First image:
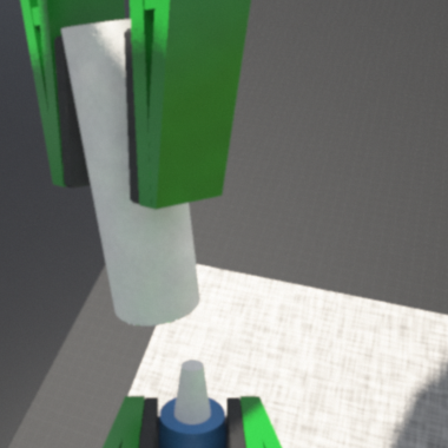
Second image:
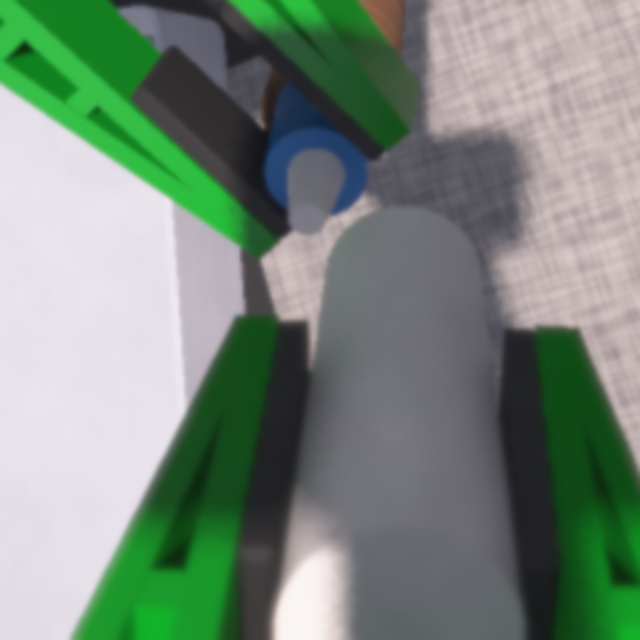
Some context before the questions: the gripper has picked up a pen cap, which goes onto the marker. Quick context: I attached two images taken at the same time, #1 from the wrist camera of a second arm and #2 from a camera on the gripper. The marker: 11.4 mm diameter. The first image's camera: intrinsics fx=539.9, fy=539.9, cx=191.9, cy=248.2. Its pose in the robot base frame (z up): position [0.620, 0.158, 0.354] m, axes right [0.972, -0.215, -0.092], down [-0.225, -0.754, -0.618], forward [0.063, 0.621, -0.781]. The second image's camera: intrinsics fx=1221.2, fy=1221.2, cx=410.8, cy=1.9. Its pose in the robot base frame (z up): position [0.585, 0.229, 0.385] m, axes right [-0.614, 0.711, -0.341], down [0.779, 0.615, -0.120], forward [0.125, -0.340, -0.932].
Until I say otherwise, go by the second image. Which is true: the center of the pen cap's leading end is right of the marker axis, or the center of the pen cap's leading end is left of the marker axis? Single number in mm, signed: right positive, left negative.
9.2
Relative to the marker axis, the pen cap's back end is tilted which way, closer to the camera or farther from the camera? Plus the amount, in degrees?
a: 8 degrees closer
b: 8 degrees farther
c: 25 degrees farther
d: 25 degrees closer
a
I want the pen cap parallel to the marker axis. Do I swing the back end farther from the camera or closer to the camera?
Farther
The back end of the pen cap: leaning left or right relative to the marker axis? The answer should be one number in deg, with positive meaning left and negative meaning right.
-1
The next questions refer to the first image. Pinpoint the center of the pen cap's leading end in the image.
(157, 304)
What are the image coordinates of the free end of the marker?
(192, 365)
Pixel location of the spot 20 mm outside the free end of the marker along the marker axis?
(192, 239)
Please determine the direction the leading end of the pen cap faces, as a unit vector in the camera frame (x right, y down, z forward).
[0.11, 0.92, 0.37]
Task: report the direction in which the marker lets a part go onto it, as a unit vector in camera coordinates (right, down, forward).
[0.00, 0.95, 0.31]
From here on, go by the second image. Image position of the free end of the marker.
(307, 219)
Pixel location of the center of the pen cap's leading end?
(402, 276)
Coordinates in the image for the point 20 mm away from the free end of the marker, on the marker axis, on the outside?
(280, 358)
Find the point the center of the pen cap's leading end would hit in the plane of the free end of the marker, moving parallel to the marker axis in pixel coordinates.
(405, 234)
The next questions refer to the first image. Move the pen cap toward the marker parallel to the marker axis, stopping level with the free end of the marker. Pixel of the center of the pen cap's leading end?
(158, 342)
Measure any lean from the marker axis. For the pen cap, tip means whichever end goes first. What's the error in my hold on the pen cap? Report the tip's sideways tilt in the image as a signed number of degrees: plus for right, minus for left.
7°
